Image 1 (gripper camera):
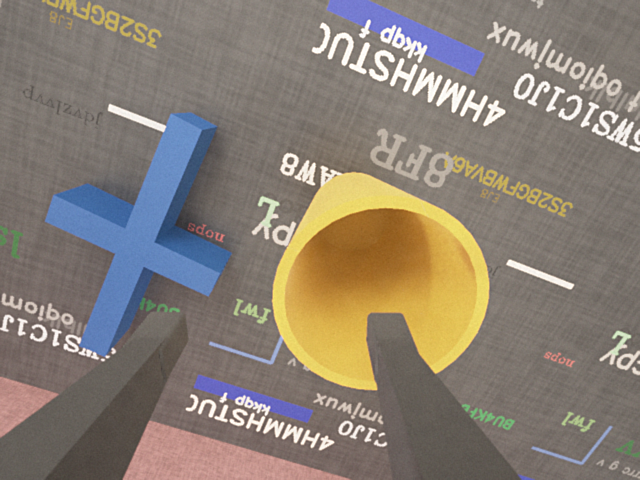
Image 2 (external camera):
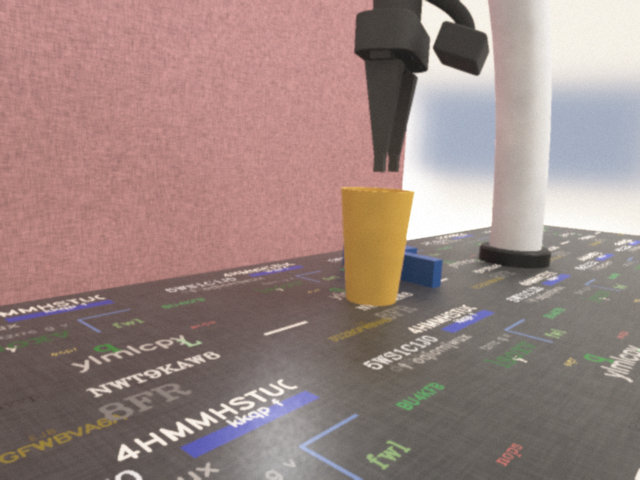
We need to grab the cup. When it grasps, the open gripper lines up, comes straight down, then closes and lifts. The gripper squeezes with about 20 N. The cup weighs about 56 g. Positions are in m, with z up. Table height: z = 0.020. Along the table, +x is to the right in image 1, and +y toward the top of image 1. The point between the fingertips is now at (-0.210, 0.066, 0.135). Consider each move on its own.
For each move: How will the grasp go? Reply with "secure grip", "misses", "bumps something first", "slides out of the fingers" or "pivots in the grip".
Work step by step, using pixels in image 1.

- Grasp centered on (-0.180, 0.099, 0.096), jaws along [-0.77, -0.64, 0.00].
Open fingertips: (320, 221) and (434, 130)
Their height above the table: 0.076 m
Way in: a finger hits the cup at (307, 235).
Answer: bumps something first

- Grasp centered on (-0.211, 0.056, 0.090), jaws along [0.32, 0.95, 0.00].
Open fingertips: (270, 338) and (306, 232)
Their height above the table: 0.070 m
Way in: a finger hits the cup at (302, 231).
Answer: bumps something first
